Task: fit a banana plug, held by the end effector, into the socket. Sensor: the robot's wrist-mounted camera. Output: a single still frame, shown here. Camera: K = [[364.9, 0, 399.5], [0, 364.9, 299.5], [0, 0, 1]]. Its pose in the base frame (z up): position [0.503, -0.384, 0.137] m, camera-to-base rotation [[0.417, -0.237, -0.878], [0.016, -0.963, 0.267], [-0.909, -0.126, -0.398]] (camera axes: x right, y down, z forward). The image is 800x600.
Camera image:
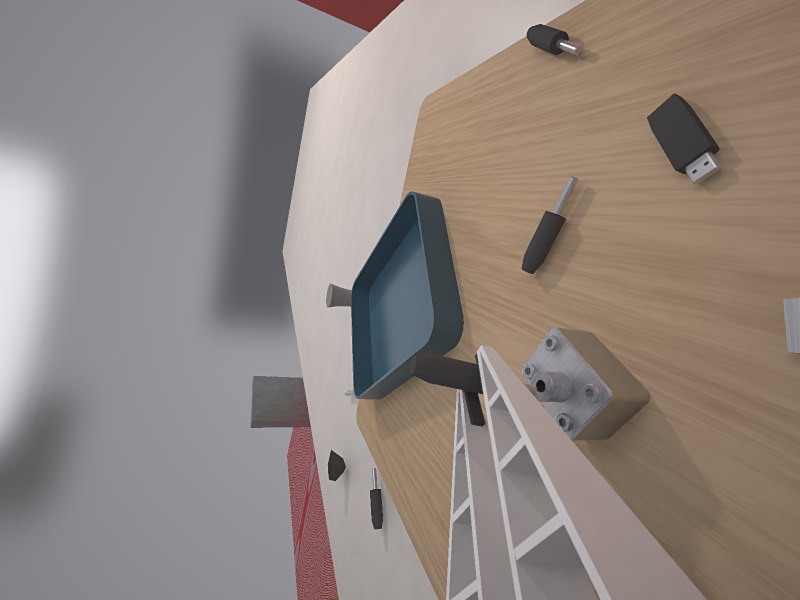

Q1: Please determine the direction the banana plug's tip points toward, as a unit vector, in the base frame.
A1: [0.16, -0.16, -0.97]

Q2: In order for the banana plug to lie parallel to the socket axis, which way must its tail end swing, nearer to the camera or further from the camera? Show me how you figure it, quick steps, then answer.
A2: Tip at (535, 391)
30 mm back along its center line: (461, 375)
If it were straight, that would be at (467, 388)
The difference has a component of 8.3 px further from the camera
At about 1.65 px/mm, that's 8.3 / 1.65 = 5.0 mm
Its tail end leans asin(5.0 / 30) = 10° that way, so its tip points nearer to the camera
=> Nearer

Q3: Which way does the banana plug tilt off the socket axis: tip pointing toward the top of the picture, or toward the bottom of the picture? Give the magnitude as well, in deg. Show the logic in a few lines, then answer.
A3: Tip at (535, 391)
30 mm back along its center line: (461, 375)
If it were straight, that would be at (467, 388)
The difference has a component of 13.5 px toward the top of the picture
At about 2.95 px/mm, that's 13.5 / 2.95 = 4.6 mm
Its tail end leans asin(4.6 / 30) = 9° that way, so its tip points toward the bottom of the picture
=> 9 degrees down

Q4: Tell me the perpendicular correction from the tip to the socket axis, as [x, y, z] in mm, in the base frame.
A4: [0.2, 1.9, 0.0]

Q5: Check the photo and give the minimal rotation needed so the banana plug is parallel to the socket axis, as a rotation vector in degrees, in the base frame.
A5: [9, 9, 0]

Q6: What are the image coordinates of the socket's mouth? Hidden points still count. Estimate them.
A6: (540, 386)

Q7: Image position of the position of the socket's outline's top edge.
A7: (540, 379)

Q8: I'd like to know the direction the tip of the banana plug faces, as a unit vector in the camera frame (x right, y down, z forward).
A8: [0.95, 0.24, 0.20]

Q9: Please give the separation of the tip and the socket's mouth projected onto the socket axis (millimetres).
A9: 2.9

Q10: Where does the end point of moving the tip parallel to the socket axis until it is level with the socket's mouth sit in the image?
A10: (540, 391)
